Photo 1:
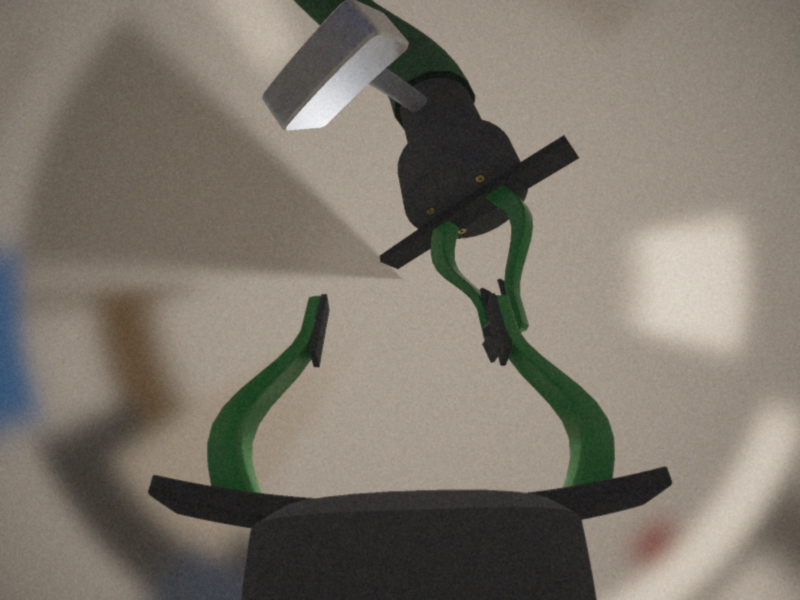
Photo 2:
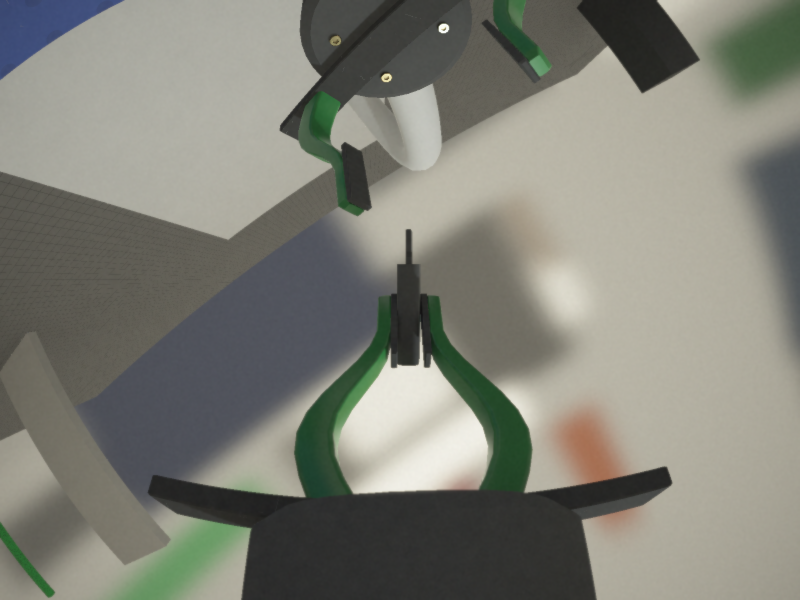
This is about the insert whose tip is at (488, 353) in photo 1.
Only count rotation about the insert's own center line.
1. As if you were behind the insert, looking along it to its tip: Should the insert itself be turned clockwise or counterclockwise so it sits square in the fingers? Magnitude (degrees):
Clockwise, 6°

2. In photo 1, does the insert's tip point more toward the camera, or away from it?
Toward
